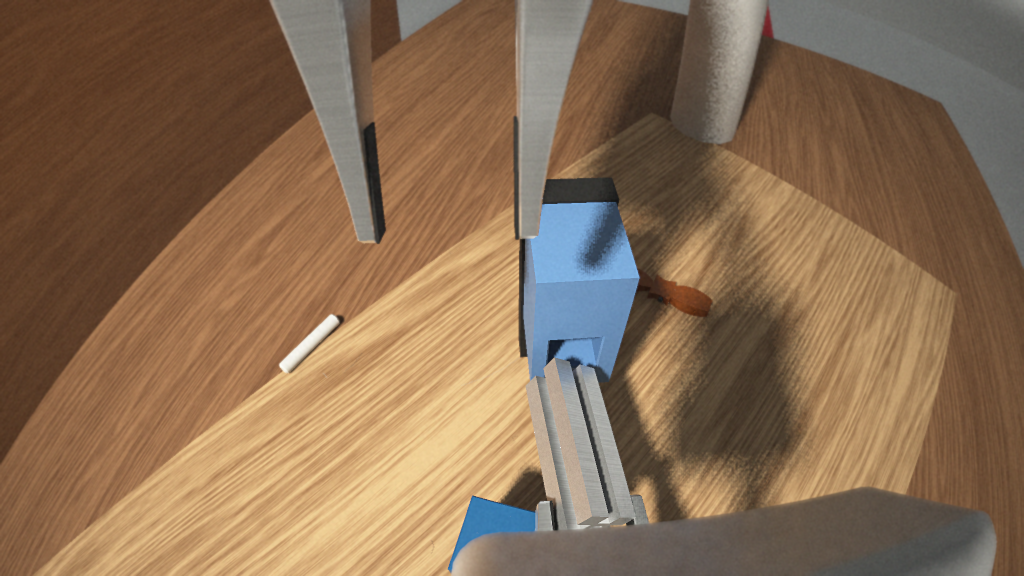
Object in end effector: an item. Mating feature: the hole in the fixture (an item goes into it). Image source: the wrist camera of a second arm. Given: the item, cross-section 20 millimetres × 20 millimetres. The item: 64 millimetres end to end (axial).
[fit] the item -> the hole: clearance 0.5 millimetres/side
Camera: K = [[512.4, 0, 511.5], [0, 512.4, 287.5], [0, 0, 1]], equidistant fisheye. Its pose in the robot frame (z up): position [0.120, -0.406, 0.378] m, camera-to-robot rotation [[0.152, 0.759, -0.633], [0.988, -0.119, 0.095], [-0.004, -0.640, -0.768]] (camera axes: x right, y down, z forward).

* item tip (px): (559, 377)
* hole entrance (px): (574, 354)
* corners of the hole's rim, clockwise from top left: (549, 341), (603, 337), (596, 365), (546, 369)
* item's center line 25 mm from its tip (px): (572, 431)
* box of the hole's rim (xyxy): [546, 337, 603, 369]
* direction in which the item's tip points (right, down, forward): [-0.14, -0.70, 0.70]
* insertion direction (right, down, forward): [-0.07, -0.77, 0.64]
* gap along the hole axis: 7.9 mm
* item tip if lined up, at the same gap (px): (576, 370)
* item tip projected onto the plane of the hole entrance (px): (557, 360)
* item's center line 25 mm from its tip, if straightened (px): (567, 434)

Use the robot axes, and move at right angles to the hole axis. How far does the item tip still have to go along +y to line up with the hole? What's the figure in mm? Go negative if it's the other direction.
+6.5

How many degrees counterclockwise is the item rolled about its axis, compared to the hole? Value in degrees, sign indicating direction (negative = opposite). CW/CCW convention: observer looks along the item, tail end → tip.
-33

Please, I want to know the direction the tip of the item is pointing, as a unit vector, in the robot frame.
[-1.00, 0.01, -0.09]

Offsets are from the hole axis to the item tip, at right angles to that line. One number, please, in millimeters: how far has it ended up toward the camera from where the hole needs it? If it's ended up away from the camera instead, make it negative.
-2.9 mm

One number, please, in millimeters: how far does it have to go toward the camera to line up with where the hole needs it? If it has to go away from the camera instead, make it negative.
+2.9 mm

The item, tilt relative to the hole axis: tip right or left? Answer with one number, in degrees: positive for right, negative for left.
-5

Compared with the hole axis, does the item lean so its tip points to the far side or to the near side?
far side

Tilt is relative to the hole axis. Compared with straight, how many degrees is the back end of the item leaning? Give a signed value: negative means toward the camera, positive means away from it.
-4°

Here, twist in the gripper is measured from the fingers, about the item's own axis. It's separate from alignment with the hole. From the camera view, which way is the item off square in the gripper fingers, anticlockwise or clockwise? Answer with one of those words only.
clockwise

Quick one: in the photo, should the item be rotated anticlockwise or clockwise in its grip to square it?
It should be rotated anticlockwise in its grip.

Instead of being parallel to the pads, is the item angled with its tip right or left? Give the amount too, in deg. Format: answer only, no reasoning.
5° left

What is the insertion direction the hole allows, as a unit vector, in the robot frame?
[-1.00, 0.08, 0.00]

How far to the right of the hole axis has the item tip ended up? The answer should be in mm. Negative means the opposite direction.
-7.1

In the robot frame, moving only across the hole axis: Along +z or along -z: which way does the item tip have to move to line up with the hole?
+z
